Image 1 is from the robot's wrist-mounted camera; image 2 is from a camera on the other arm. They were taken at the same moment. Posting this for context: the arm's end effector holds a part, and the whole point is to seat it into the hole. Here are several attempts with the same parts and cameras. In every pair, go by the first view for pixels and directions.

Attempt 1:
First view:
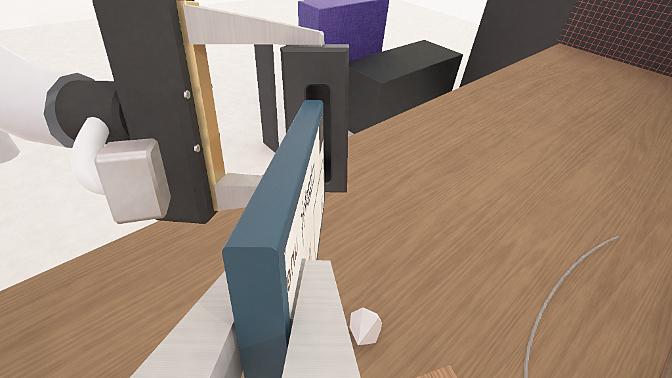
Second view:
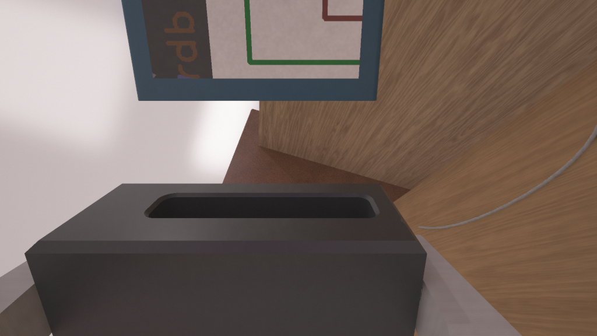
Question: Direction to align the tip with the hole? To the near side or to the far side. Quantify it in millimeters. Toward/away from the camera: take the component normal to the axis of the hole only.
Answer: 0 mm
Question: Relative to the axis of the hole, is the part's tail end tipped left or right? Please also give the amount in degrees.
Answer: 0.0 degrees
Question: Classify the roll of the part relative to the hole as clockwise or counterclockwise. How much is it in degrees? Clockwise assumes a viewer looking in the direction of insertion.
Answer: 0.0 degrees
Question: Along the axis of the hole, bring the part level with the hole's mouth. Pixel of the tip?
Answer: [318, 137]

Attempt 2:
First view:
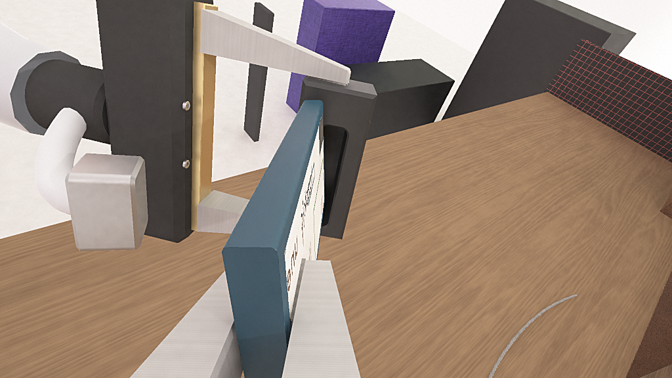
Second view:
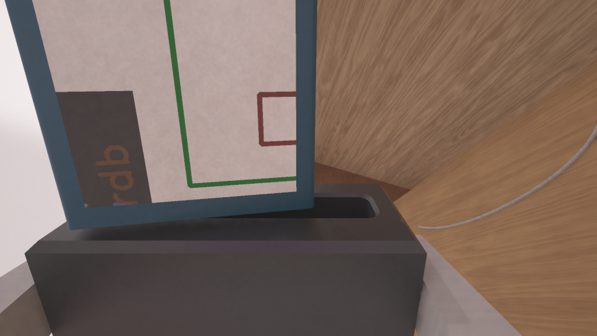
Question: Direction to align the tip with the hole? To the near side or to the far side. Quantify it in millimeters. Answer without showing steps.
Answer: Far side, 15 mm
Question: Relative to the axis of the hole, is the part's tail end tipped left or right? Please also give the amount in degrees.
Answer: 0.0 degrees
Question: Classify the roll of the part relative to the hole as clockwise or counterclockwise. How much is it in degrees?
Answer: Counterclockwise, 11.2 degrees
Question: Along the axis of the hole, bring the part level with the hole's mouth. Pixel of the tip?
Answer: [315, 152]
